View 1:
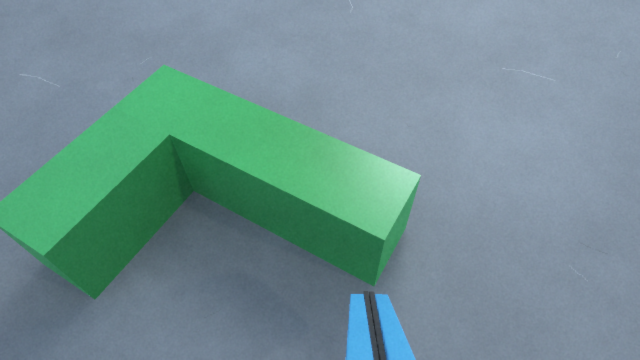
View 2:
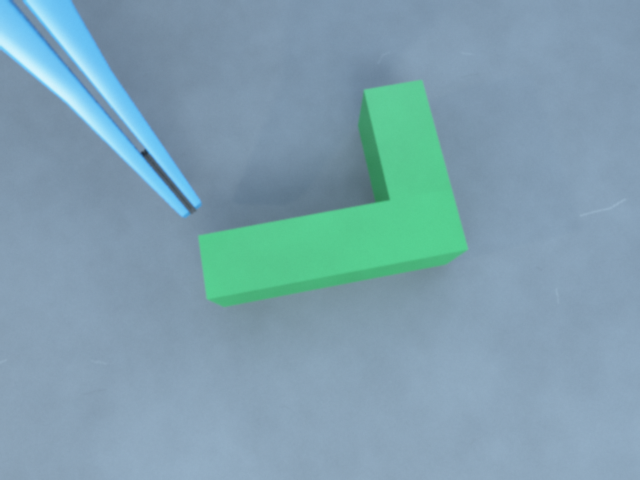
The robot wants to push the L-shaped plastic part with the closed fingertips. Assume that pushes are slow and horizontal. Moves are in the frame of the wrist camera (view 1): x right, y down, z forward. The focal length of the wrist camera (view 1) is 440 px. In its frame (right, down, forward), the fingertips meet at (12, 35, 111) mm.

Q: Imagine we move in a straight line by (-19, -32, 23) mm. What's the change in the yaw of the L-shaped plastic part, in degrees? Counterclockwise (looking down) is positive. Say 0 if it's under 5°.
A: 14

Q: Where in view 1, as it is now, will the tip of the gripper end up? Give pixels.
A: (298, 188)

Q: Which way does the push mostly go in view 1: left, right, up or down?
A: up

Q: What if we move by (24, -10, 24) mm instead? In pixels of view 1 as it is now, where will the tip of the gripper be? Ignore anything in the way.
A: (436, 259)

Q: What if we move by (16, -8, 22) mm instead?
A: (413, 267)
